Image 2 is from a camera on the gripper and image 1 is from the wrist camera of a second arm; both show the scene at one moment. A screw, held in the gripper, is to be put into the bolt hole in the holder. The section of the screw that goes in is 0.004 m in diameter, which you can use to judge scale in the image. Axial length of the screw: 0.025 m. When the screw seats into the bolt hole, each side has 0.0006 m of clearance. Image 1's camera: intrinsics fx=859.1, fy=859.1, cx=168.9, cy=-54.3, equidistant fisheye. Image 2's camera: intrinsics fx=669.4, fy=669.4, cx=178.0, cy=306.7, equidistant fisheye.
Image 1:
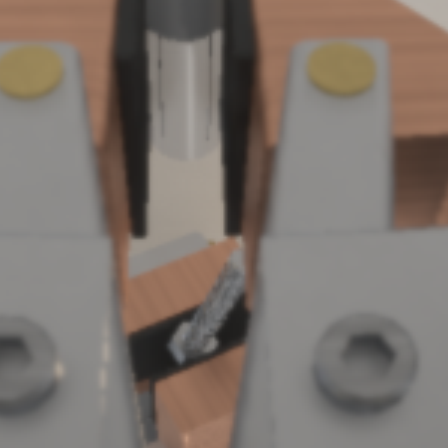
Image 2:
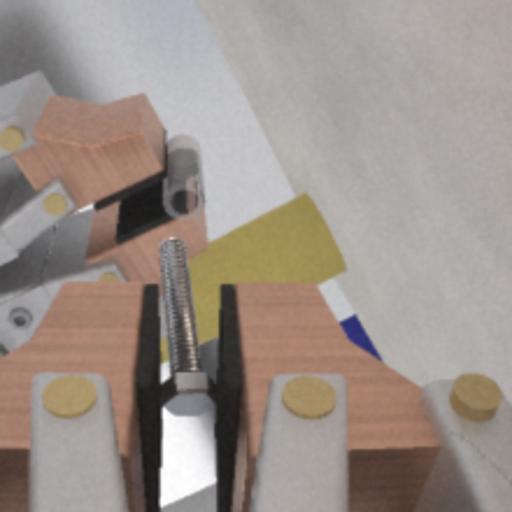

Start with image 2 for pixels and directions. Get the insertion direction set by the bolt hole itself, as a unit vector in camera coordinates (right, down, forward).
[-0.01, -0.59, 0.80]
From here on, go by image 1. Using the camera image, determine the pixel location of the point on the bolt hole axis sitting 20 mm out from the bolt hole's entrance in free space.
(186, 236)
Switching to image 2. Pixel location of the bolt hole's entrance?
(184, 201)
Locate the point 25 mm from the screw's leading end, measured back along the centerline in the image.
(189, 404)
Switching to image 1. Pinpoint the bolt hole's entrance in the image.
(185, 133)
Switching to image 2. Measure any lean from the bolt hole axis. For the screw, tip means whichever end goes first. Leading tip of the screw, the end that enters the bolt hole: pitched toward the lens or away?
Toward the lens
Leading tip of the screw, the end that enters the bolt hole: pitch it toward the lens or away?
Away
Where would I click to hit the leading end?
(172, 246)
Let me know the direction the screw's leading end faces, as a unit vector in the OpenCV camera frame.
[-0.08, -0.79, 0.60]
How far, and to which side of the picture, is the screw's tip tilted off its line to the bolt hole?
4° to the left
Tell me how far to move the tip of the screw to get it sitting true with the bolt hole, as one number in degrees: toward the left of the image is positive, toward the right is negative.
-4°
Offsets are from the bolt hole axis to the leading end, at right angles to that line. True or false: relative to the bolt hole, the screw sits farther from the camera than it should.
False
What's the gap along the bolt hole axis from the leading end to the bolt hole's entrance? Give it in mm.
28.2 mm
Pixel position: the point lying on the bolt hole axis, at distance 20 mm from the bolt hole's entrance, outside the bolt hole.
(186, 261)
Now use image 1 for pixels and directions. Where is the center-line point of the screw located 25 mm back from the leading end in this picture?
(190, 348)
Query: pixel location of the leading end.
(244, 259)
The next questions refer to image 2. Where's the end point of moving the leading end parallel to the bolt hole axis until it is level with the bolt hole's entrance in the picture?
(172, 163)
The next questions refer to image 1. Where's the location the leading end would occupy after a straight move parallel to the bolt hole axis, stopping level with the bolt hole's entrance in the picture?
(256, 120)
